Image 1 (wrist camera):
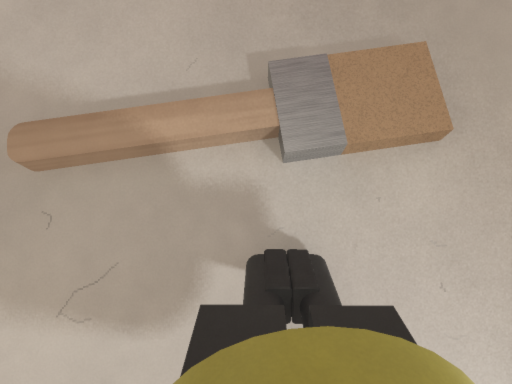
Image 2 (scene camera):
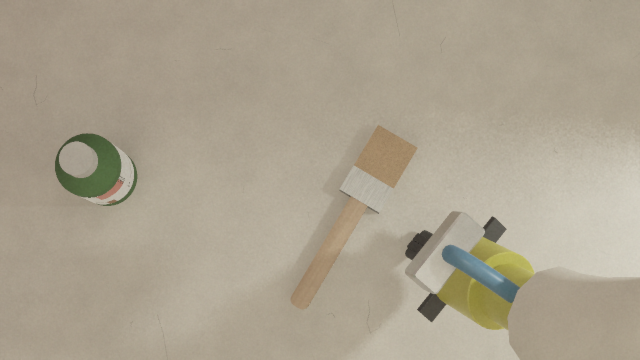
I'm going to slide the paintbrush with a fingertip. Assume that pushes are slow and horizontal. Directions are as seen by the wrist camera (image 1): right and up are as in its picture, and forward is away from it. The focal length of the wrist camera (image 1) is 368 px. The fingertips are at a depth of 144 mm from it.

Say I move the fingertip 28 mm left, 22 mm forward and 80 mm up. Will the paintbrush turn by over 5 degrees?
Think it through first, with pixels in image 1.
The push goes from (285, 264) to (219, 77).
In image 1, it goes mostly up.
The center of mass is at (268, 113).
The push's line passes left of the center of mass.
Pushing up, left of the center of mass, turns it clockwise.
Answer: Yes.

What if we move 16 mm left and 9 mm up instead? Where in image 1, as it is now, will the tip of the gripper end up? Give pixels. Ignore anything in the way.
(245, 241)

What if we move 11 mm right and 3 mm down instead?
(314, 272)
